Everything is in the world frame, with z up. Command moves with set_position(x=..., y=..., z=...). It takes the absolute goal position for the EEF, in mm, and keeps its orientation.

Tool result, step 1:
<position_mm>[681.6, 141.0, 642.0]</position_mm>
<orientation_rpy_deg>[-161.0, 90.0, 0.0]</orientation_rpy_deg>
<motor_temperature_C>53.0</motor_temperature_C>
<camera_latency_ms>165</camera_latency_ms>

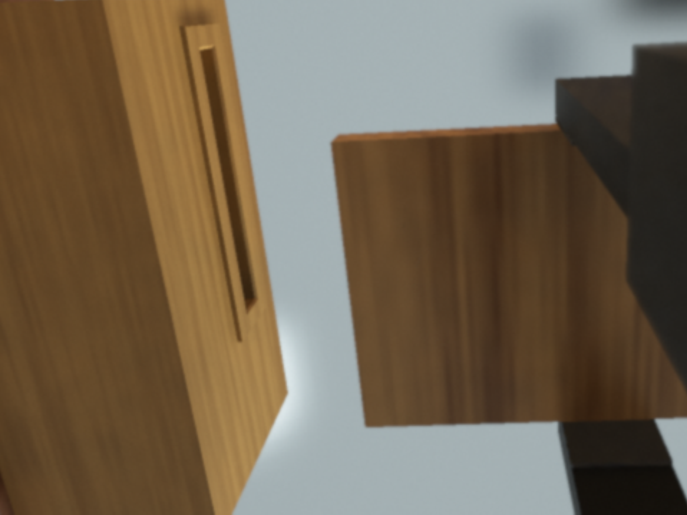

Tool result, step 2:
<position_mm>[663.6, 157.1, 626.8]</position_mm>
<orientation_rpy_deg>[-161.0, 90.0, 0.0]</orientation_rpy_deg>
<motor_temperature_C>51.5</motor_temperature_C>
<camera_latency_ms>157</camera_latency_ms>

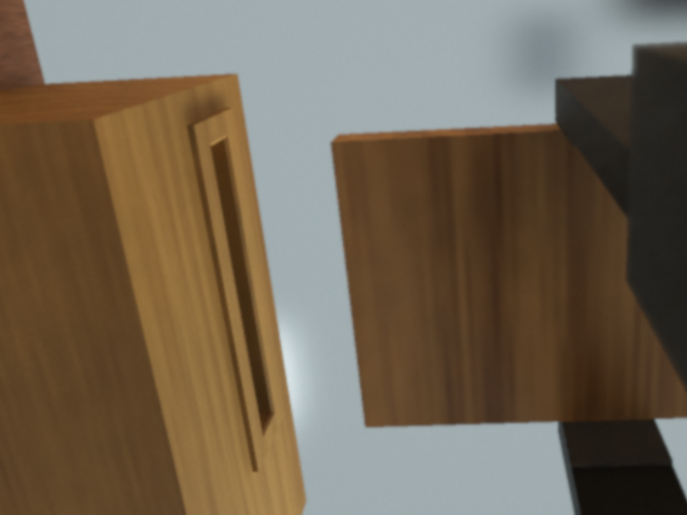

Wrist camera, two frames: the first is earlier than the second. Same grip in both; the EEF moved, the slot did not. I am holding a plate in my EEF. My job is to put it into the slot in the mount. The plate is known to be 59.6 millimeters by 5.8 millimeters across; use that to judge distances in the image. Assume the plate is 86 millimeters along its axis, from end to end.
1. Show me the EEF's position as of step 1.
[681.6, 141.0, 642.0]
